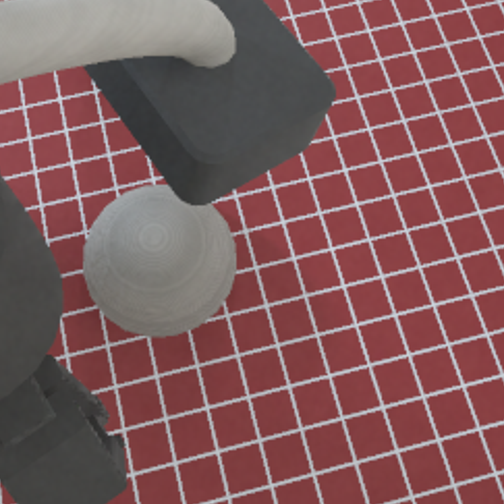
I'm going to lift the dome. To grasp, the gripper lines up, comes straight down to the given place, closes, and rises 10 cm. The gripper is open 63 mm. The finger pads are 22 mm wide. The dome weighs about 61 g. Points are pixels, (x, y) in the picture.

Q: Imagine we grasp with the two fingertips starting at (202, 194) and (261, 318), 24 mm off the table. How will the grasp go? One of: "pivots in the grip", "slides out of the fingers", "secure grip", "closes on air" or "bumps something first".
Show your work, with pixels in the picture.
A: Way in: a finger hits the dome at (177, 199).
Answer: bumps something first
